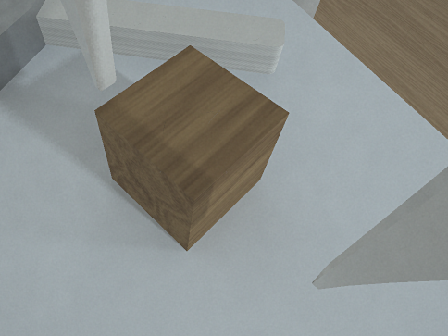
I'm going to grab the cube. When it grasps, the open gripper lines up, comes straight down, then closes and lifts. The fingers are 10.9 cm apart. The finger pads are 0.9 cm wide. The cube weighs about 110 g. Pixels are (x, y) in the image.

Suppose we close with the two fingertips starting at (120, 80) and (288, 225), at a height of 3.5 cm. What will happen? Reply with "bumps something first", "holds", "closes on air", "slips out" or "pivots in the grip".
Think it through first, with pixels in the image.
Way in: clear.
The fingers overlap it by 2.2 cm from their tips.
Width at the pads: 5.7 cm
Once gripped, the pads press on it head-on.
Weight: about 110 g
Center of mass: (188, 149), 0.1 cm horizontally from the middle of where it's gripped
The pads can hold that.
Answer: holds
